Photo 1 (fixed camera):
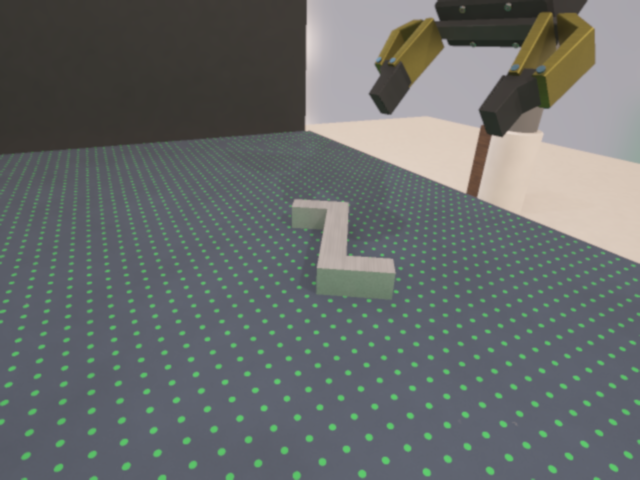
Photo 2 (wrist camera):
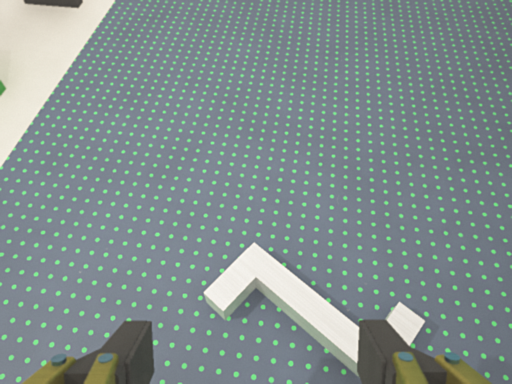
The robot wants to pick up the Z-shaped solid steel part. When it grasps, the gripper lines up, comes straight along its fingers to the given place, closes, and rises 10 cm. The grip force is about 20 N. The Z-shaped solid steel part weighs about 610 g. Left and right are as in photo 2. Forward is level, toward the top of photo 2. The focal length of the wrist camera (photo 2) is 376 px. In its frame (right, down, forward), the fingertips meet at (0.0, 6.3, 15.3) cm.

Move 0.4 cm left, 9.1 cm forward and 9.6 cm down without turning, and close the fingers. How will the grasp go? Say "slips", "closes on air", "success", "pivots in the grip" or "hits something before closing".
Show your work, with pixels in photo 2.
Open fingertips: (196, 249) and (306, 249)
Their height above the table: 1.8 cm
Way in: clear.
The fingers overlap it by 1.6 cm from their tips.
They meet a corner or a slope.
That's too steep for friction to hold.
Answer: slips
